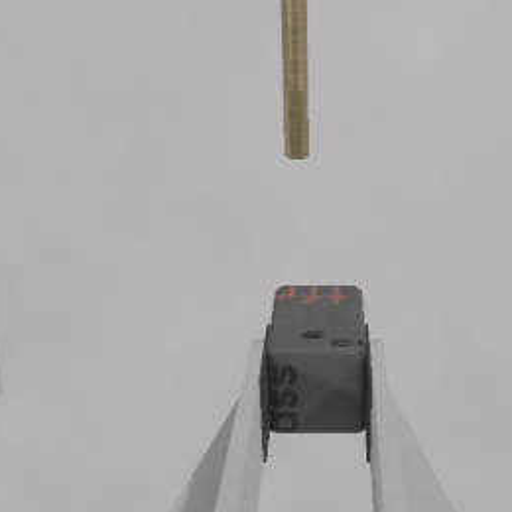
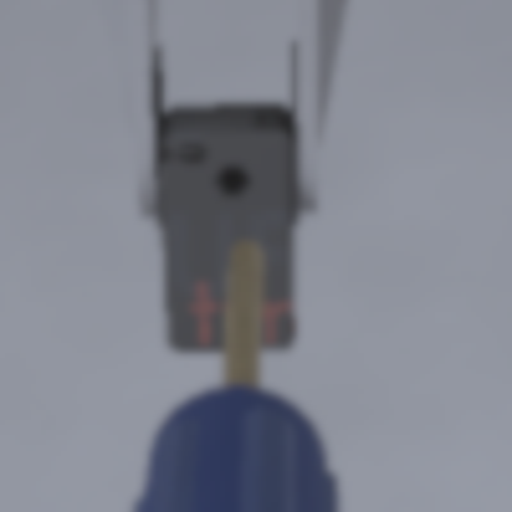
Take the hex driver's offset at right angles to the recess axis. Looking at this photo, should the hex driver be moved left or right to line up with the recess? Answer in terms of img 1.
It should be moved right.
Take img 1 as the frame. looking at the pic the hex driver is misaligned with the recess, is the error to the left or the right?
to the left
